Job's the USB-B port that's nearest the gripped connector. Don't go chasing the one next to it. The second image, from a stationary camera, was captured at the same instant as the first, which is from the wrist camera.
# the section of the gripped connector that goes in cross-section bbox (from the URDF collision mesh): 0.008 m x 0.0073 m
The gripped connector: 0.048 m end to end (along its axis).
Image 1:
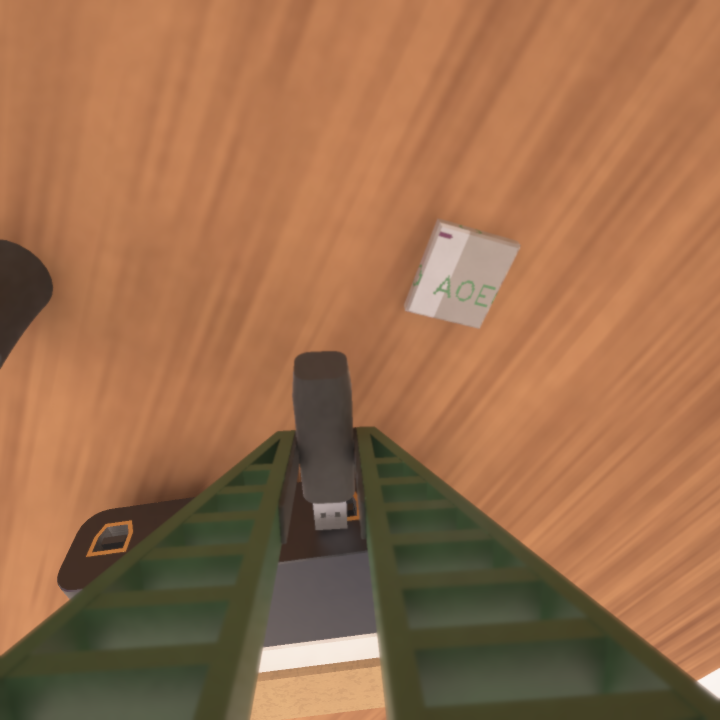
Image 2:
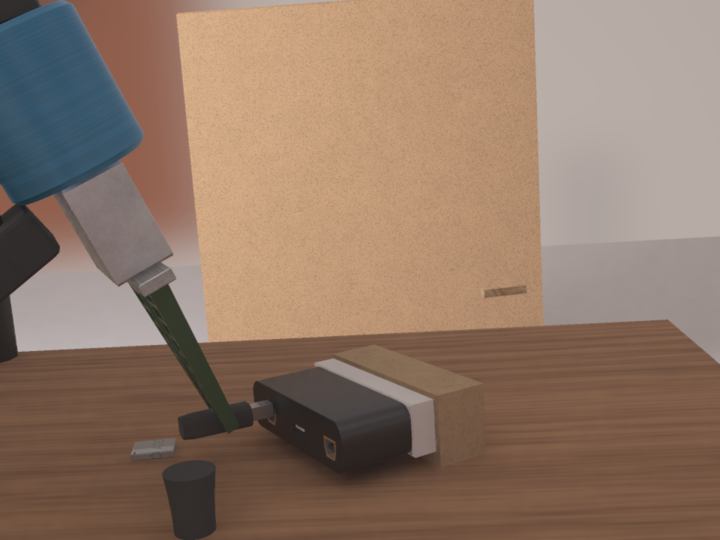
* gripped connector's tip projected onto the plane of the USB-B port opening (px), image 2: (272, 408)
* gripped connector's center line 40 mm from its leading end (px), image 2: (196, 425)
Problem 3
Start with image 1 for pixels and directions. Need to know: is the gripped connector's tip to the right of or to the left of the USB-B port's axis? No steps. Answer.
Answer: left
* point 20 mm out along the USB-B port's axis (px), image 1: (327, 452)
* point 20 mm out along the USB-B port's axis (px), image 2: (236, 423)
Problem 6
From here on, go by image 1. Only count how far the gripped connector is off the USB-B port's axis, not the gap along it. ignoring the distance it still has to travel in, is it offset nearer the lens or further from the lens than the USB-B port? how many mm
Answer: nearer the lens, 3.5 mm
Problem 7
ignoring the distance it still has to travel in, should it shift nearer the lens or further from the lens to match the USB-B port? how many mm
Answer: further from the lens, 3.5 mm
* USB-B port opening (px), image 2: (271, 414)
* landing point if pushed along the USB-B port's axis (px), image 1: (331, 519)
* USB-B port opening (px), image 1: (340, 506)
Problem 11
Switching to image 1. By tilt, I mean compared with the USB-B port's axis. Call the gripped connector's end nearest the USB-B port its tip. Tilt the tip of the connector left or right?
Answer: Right
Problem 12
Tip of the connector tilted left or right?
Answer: Left
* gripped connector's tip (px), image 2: (271, 408)
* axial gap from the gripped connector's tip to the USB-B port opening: 0.7 mm
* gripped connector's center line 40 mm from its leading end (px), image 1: (322, 395)
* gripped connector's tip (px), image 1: (331, 518)
